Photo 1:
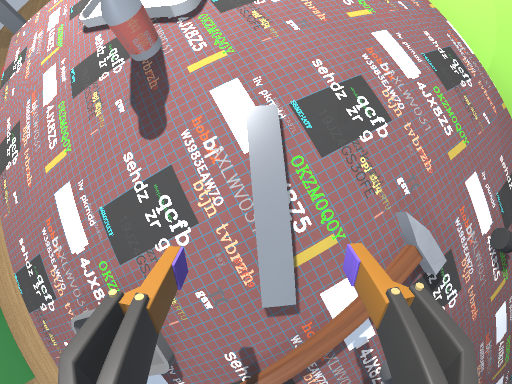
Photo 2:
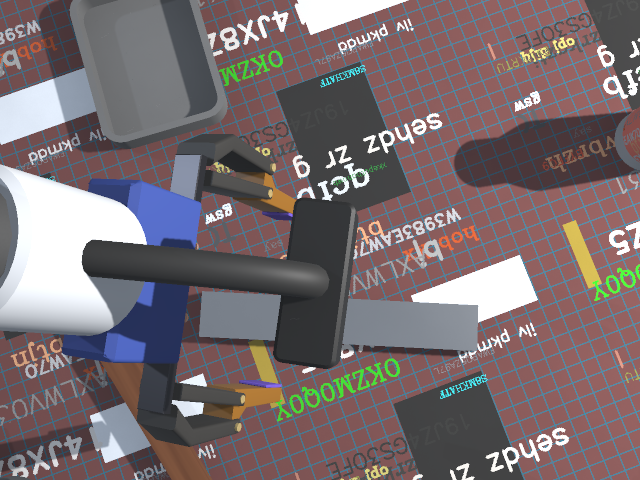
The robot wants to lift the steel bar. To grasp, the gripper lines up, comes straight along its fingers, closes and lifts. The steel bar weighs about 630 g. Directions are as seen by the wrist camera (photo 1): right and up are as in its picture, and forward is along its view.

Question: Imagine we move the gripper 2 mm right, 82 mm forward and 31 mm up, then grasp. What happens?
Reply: It's held firmly, and lifts cleanly.
